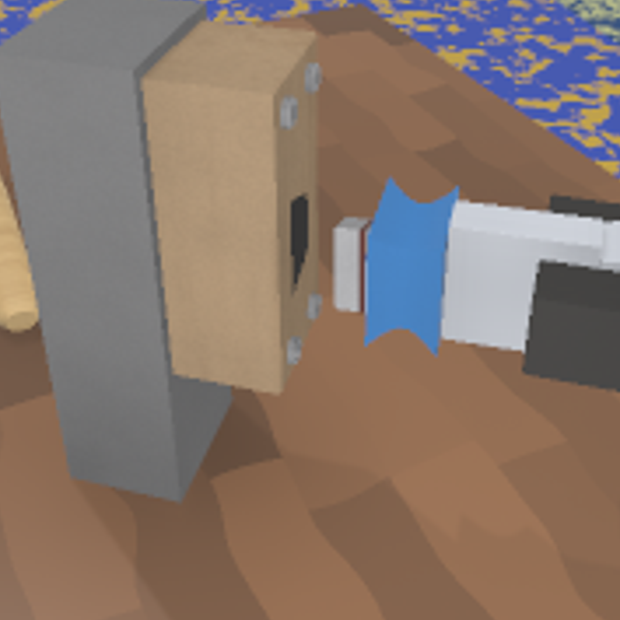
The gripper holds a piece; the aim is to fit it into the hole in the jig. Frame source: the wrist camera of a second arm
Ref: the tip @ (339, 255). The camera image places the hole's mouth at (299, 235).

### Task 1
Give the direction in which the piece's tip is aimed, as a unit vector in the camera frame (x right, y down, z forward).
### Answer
[-0.97, -0.13, 0.21]
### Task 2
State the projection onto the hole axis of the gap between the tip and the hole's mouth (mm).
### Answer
7
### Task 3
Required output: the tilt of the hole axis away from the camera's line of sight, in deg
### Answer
76
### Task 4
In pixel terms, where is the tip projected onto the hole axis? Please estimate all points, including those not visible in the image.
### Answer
(339, 241)
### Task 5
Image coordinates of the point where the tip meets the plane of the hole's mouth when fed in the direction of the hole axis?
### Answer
(299, 248)
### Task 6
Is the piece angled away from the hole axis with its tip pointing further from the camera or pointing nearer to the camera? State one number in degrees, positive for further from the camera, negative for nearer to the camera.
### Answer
-1
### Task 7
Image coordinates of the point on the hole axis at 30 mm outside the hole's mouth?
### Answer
(480, 263)
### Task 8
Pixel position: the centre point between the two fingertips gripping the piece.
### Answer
(537, 274)
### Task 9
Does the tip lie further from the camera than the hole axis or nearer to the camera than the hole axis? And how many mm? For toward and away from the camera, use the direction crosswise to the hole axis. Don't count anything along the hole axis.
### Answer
Unclear from this view: somewhere between 4 mm nearer and 7 mm further. I'd look again from closer, or from another side.
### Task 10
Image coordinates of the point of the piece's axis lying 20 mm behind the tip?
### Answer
(460, 272)
